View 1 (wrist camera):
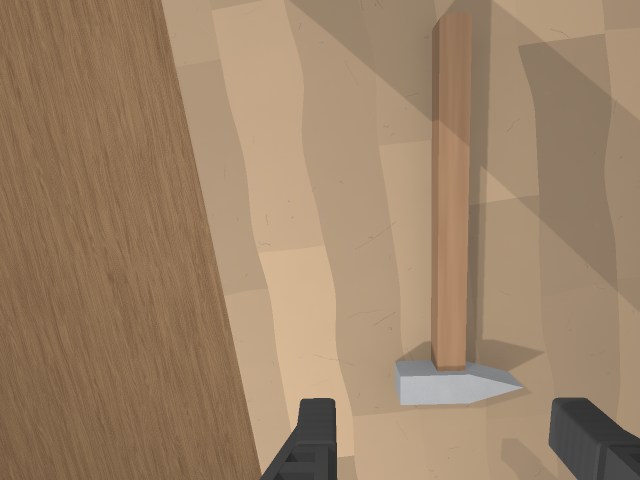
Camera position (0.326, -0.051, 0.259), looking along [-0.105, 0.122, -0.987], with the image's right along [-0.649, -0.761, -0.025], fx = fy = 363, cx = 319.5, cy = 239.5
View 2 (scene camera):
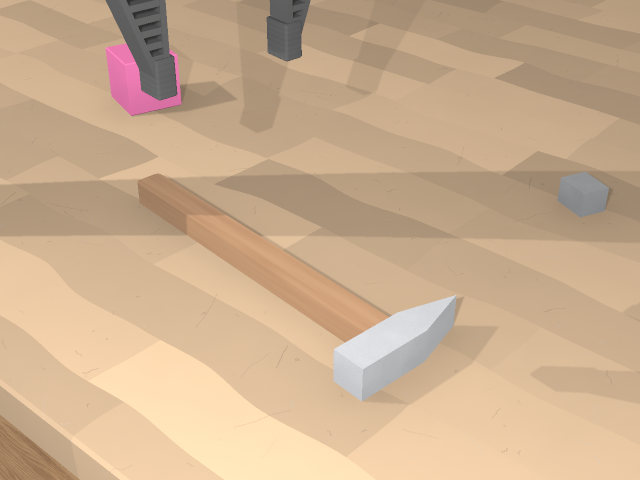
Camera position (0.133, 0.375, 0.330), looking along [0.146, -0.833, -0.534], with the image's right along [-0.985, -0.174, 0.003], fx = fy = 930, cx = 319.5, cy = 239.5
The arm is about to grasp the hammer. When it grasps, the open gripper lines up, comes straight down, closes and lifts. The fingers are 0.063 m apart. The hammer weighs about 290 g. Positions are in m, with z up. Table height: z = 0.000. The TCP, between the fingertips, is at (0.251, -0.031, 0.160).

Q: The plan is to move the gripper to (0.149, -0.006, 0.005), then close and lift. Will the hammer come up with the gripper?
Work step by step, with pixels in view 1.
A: Open fingertips: (392, 402) and (476, 402)
Their height above the table: 0.005 m
Way in: clear.
Between the pads: nothing. They close 0.002 m to the side of it.
Answer: No.

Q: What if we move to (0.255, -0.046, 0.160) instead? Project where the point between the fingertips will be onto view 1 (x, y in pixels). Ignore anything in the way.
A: (471, 383)

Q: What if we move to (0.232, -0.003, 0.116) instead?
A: (385, 422)

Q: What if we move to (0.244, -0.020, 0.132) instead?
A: (405, 403)

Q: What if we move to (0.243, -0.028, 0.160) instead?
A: (449, 446)

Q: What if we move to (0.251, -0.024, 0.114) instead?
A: (394, 361)

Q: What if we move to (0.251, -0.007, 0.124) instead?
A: (365, 399)

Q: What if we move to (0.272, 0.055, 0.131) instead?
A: (213, 462)
